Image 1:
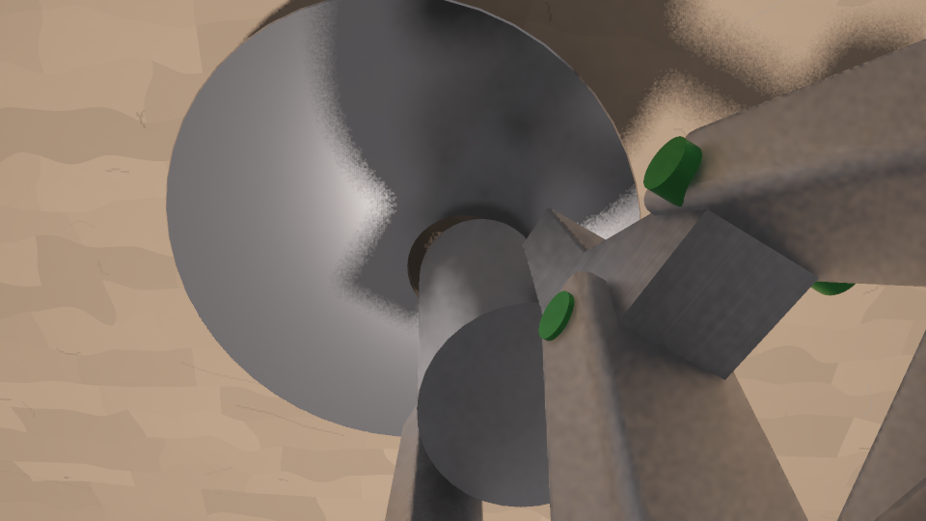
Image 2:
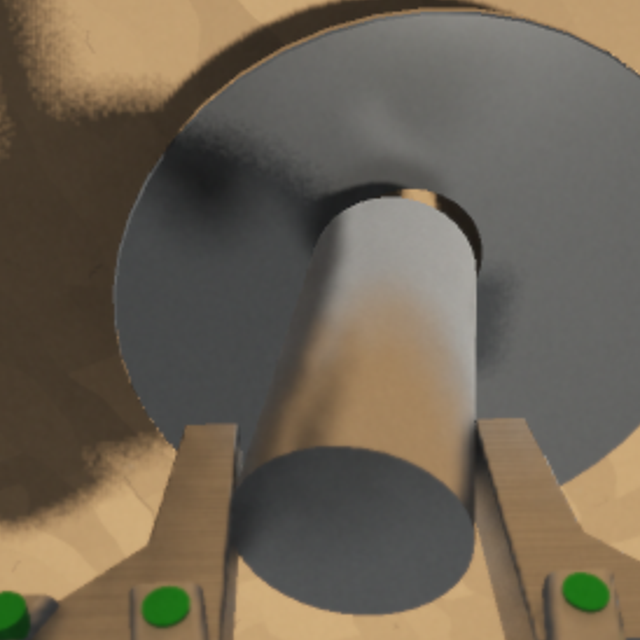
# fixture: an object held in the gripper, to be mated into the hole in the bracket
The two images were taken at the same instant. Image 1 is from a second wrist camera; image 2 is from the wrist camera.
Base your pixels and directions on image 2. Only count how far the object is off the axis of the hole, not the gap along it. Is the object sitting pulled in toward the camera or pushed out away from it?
Pulled in toward the camera, 3 mm.
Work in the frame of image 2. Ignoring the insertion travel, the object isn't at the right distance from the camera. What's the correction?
Move it farther from the camera.
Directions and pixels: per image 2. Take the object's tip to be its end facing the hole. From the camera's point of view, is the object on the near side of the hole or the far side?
The near side.
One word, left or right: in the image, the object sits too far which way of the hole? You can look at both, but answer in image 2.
left
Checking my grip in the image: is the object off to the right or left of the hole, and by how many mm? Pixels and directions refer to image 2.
Left, 2 mm
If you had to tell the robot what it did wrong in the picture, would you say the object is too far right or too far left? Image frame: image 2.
I'd say it's too far left.
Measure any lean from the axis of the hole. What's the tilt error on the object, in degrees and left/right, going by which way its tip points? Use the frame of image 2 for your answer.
11° right
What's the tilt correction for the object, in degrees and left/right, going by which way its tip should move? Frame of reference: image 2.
11° left
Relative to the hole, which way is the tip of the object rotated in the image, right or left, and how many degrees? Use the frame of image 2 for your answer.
Right, 11 degrees
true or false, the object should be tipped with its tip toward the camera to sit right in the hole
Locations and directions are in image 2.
true
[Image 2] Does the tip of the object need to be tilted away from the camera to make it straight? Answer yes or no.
no
